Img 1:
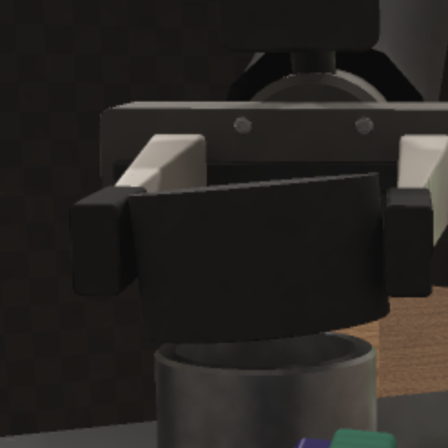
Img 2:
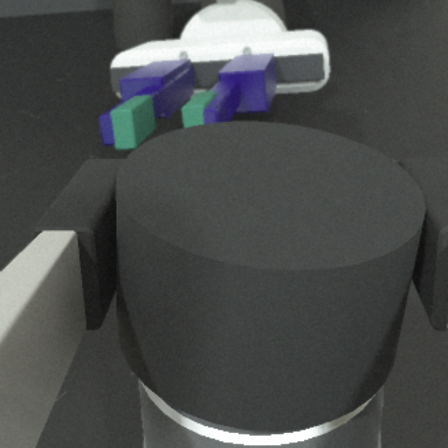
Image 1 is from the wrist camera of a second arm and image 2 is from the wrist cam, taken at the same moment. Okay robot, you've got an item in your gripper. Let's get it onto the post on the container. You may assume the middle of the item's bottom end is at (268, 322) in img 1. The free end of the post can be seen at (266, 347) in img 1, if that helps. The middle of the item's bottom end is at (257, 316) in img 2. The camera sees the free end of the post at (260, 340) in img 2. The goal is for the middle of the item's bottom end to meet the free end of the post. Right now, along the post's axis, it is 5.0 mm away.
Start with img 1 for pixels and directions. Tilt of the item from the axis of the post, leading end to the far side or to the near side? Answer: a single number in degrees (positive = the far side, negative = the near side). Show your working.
If it were straight, the item would be seen about 80° from end-on
It's seen about 83° from end-on
Its back end leans 83 - 80 = 3° to the far side, so its leading end points to the near side
Final answer: -3

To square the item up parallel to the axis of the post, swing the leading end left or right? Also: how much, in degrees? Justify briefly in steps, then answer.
Leading end at (268, 322)
20 mm back along its center line: (258, 222)
If it were straight, that would be at (267, 222)
The difference has a component of 8.6 px left
At about 5.12 px/mm, that's 8.6 / 5.12 = 1.7 mm
Its back end leans asin(1.7 / 20) = 5° that way, so its leading end points right
Final answer: Left, 5°

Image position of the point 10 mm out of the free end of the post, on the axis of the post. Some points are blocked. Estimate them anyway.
(265, 298)

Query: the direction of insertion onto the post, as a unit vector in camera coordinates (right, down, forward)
[0.00, 0.98, 0.21]

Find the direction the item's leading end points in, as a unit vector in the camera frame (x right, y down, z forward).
[0.08, 0.98, 0.17]

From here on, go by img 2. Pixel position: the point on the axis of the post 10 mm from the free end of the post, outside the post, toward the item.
(260, 292)

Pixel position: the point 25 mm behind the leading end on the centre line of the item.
(269, 192)

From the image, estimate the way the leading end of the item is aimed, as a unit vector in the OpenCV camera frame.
[-0.08, 0.93, 0.37]

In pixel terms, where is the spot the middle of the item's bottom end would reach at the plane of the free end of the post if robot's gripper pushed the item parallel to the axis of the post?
(257, 340)

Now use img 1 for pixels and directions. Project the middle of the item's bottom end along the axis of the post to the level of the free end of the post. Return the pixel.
(269, 347)

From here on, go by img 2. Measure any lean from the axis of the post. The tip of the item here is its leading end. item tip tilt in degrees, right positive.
-5

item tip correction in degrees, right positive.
5
